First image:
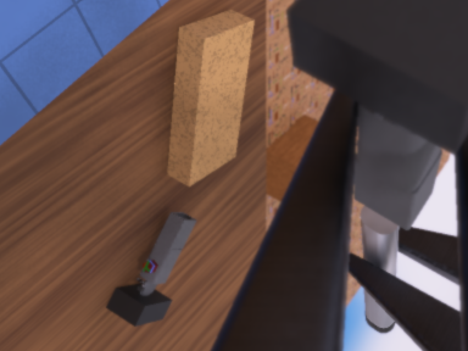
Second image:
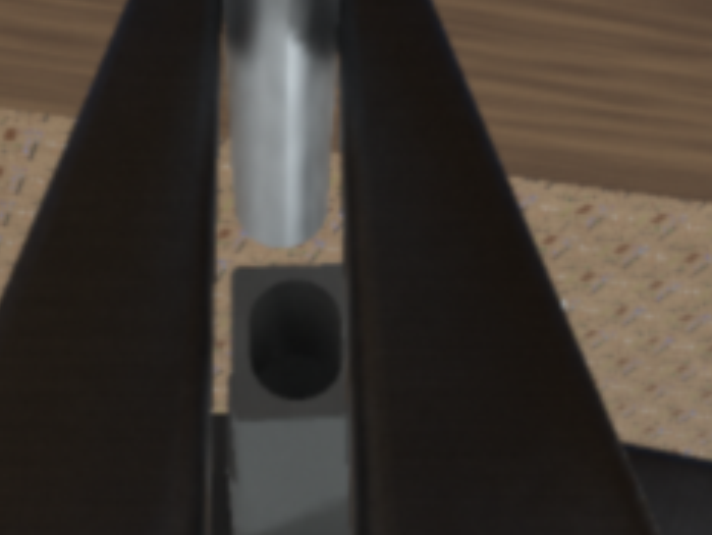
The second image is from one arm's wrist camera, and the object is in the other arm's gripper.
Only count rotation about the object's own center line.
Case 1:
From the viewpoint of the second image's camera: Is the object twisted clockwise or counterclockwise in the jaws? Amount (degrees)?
Counterclockwise, 30°

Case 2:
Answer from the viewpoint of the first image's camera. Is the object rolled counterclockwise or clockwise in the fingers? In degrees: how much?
Clockwise, 30°

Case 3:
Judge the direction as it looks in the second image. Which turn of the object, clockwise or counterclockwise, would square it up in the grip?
Clockwise
